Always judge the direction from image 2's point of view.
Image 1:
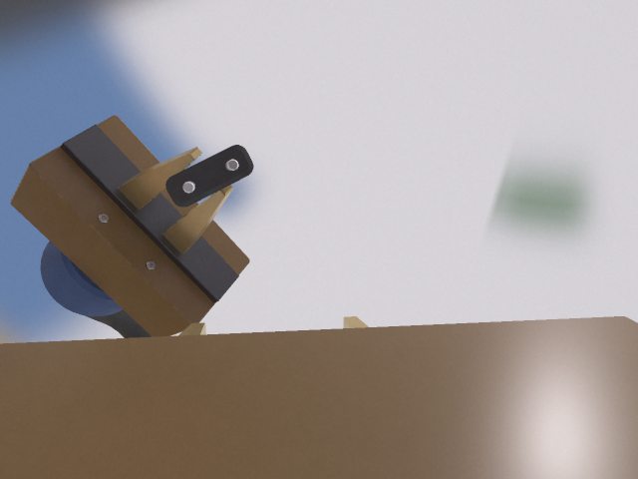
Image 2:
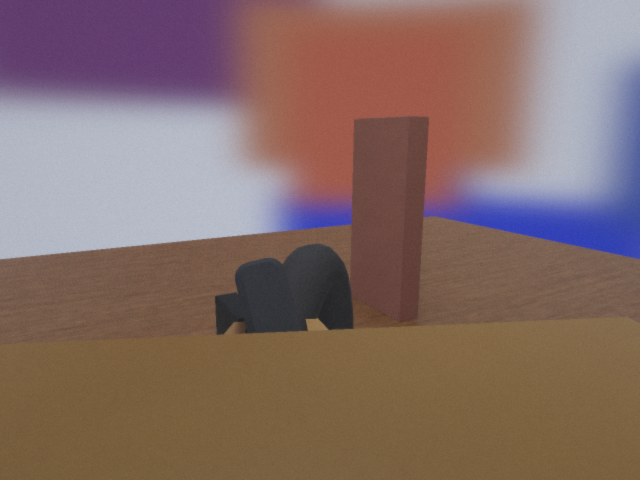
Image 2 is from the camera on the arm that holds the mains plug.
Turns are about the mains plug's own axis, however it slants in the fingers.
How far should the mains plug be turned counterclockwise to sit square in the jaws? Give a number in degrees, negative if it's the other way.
-13
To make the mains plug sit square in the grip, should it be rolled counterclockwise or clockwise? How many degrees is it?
clockwise, 13°
